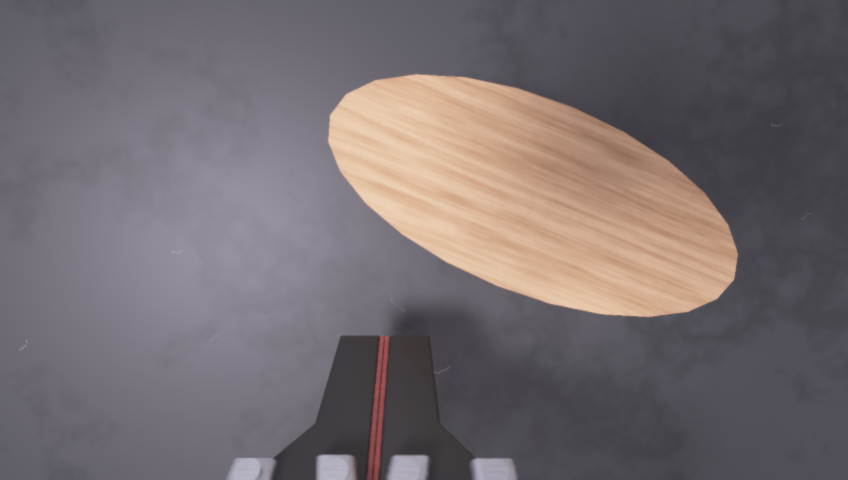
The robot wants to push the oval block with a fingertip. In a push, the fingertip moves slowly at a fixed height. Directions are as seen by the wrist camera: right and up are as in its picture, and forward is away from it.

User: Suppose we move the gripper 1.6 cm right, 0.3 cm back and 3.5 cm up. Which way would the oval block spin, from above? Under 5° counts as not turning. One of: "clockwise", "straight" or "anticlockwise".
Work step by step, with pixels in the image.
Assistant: The push goes from (386, 348) to (457, 192).
In the image, it goes mostly up.
The center of mass is at (518, 197).
The push's line passes left of the center of mass.
Pushing up, left of the center of mass, turns it clockwise.
Answer: clockwise
